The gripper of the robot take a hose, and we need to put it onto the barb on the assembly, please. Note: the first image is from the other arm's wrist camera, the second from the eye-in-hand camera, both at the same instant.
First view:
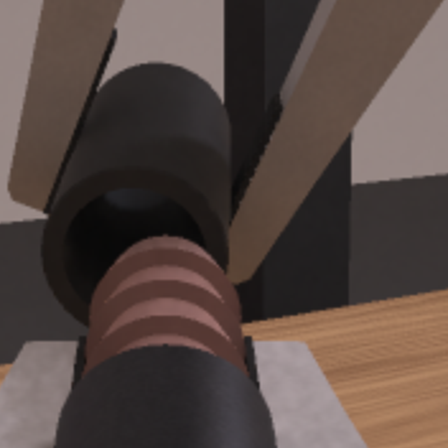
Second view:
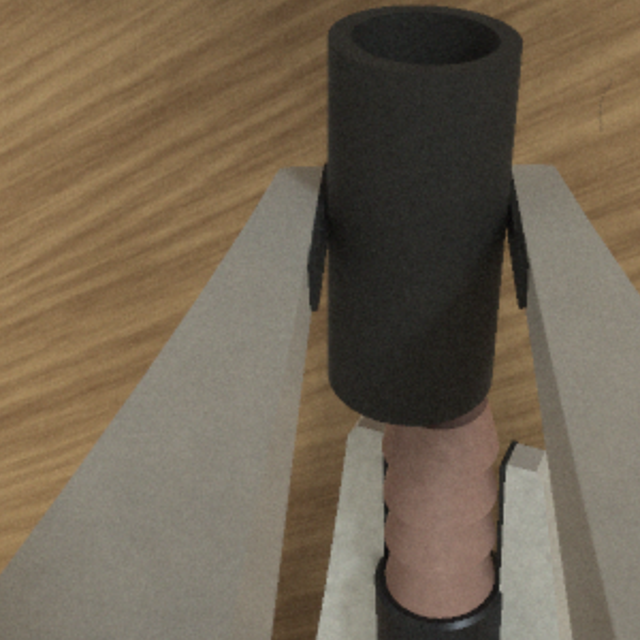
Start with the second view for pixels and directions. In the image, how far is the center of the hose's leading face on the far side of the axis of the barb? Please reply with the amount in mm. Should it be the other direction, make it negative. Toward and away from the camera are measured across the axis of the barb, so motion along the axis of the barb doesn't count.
-0.4
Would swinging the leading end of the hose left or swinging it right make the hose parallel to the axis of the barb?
Right
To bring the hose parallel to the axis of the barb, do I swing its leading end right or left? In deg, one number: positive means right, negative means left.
3
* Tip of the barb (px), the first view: (165, 288)
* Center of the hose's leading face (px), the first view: (134, 257)
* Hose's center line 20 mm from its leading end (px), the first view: (146, 192)
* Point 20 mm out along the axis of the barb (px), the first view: (165, 217)
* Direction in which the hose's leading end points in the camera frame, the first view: [-0.05, 0.45, -0.89]
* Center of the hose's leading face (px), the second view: (410, 372)
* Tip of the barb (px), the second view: (440, 398)
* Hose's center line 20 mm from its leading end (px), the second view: (416, 229)
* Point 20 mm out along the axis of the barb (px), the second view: (440, 258)
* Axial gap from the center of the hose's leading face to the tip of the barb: 4.2 mm
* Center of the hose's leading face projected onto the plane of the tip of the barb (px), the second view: (410, 400)
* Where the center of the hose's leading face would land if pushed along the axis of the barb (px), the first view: (133, 273)
